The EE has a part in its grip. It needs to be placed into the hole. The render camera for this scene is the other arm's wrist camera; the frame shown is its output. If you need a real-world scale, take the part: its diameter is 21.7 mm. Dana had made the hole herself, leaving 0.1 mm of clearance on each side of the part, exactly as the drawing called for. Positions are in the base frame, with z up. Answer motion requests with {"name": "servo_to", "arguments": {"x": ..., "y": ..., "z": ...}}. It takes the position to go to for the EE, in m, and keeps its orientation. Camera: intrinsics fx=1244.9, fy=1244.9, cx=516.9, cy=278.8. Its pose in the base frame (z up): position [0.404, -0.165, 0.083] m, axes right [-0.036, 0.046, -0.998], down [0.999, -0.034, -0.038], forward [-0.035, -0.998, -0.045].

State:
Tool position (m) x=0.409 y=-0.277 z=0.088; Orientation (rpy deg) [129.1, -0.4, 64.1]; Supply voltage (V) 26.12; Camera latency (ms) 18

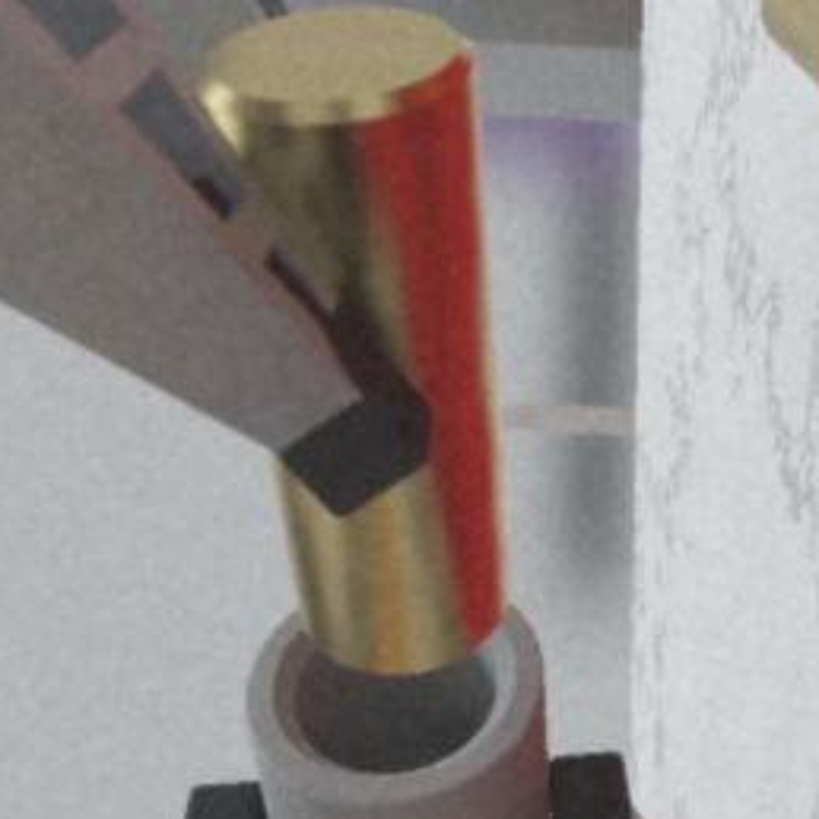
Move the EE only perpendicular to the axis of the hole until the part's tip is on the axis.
{"name": "servo_to", "arguments": {"x": 0.410, "y": -0.277, "z": 0.090}}
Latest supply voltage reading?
26.12 V
